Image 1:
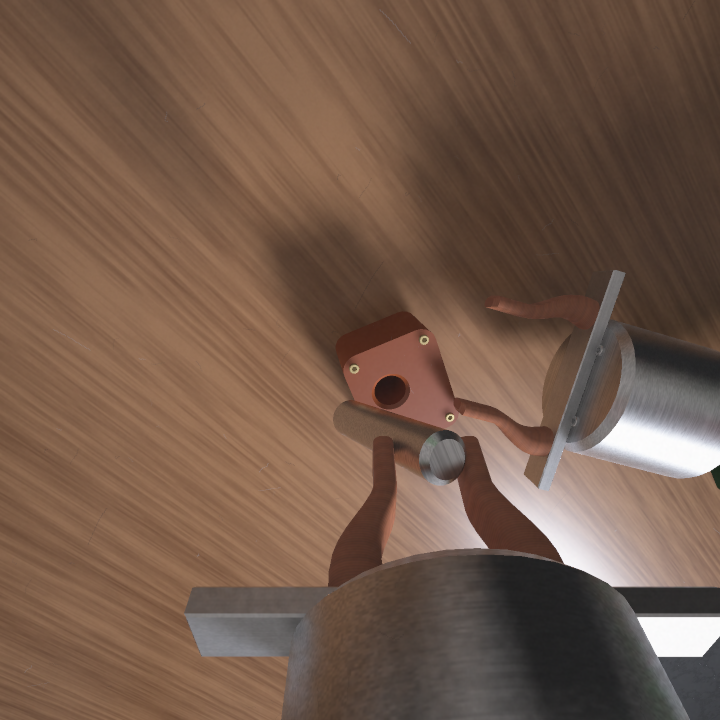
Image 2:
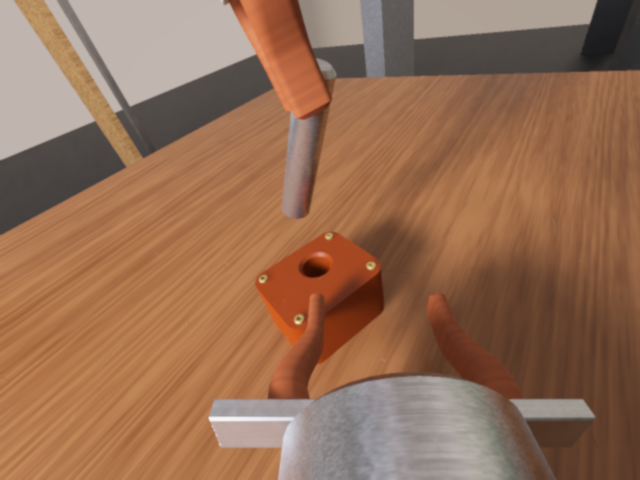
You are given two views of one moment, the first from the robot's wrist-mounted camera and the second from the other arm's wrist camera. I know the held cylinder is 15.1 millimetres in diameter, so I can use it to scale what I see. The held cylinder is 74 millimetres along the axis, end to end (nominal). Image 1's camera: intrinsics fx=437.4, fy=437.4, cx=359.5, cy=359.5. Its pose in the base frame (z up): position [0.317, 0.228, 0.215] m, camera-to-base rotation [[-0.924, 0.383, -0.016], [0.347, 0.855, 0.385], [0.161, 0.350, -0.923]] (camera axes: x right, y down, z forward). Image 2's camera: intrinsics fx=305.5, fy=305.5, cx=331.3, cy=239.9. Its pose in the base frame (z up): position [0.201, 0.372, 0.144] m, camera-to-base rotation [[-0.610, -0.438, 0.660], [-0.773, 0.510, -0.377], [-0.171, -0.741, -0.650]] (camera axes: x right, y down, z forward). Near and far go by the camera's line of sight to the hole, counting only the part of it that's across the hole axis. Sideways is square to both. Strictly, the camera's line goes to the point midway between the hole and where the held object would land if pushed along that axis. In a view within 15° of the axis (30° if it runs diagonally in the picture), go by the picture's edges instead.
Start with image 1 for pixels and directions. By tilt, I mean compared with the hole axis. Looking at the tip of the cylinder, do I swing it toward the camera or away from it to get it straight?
Toward
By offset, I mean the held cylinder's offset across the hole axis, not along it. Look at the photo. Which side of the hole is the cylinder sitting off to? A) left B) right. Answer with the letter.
A
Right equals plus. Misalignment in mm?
-21.8 mm
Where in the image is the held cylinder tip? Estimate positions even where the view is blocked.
[348, 417]
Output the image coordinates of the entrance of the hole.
[390, 391]
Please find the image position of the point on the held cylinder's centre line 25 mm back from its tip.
[372, 427]
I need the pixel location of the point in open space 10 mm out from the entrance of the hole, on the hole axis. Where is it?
[396, 401]
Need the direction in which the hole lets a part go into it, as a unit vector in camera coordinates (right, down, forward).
[-0.16, -0.35, 0.92]
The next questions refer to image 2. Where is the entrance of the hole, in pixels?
[315, 264]
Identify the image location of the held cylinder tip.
[295, 211]
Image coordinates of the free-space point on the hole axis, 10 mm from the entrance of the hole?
[311, 250]
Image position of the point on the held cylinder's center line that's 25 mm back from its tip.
[300, 173]
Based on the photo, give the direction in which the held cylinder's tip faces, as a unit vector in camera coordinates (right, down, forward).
[-0.19, 0.64, 0.74]
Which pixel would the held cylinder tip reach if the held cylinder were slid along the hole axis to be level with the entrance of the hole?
[304, 239]
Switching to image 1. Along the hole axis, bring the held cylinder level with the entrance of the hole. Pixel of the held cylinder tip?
[342, 396]
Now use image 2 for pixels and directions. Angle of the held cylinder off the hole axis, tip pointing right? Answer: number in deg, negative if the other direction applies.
-18.1
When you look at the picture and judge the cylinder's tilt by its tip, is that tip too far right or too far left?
The tip is too far left.
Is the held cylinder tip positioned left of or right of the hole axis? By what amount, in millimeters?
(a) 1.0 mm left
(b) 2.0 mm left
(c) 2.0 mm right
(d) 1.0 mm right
b
